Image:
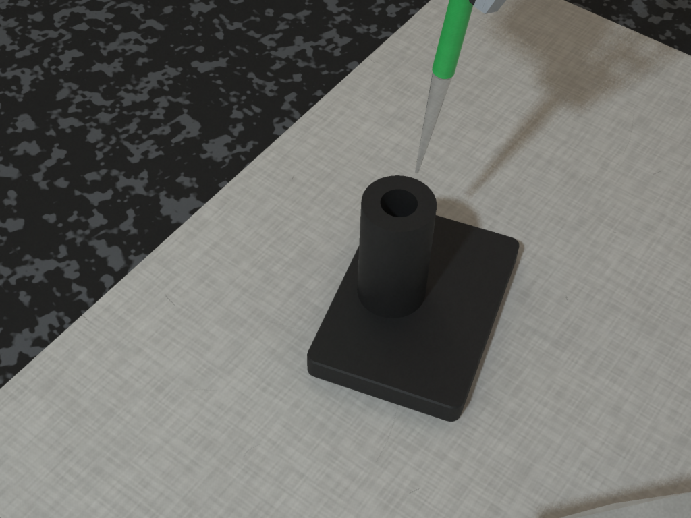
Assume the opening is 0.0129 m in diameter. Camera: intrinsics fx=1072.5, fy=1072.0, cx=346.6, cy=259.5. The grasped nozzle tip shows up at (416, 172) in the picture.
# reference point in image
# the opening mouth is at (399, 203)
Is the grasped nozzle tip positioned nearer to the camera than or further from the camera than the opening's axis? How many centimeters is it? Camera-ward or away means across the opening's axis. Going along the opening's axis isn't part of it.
further, 0.9 cm
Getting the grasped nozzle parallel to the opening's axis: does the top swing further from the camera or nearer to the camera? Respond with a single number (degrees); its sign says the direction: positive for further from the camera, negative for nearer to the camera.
0
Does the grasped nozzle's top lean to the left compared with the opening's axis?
no
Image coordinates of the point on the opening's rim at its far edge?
(400, 189)
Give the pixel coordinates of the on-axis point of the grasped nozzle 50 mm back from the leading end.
(445, 62)
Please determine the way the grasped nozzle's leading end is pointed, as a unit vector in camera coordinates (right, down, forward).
[-0.13, 0.61, 0.79]
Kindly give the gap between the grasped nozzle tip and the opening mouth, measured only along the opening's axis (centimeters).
0.6 cm
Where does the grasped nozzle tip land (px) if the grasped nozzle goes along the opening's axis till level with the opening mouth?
(415, 184)
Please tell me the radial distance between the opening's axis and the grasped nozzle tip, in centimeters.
1.1 cm
